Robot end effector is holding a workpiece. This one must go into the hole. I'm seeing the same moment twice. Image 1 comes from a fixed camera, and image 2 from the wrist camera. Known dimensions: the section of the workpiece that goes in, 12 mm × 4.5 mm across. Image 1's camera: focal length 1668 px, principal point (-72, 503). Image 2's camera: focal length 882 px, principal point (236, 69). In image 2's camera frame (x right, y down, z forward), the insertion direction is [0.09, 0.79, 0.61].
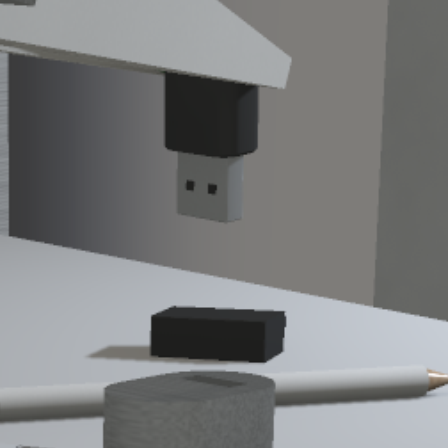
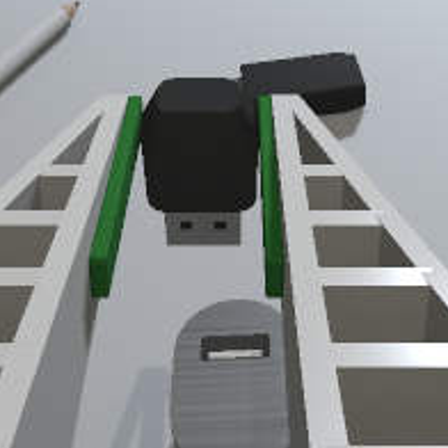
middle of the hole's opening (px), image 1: (213, 381)
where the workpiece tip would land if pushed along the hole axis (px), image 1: (205, 378)
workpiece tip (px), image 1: (209, 216)
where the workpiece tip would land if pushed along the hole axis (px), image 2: (221, 344)
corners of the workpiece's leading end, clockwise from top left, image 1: (176, 214), (193, 209), (243, 218), (226, 223)
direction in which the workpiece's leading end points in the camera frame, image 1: [0.05, 0.92, 0.38]
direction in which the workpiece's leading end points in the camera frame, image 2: [0.00, 0.72, 0.69]
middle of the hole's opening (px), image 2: (235, 347)
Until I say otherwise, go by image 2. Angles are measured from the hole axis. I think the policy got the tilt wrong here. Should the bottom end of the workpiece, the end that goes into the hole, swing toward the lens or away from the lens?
toward
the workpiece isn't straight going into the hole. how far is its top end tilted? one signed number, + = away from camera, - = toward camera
-7°
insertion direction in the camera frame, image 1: [0.02, 0.97, 0.25]
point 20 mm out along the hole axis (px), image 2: (224, 276)
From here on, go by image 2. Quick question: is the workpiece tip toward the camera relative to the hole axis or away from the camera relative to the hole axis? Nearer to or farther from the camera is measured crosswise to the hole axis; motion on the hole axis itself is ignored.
away
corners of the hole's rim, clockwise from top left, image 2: (201, 336), (269, 333), (269, 357), (200, 361)
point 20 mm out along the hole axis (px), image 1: (216, 272)
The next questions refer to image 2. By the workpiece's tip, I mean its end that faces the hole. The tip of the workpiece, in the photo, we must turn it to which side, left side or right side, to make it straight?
right
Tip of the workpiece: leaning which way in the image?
Left
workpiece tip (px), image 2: (204, 235)
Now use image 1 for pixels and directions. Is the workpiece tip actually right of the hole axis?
no
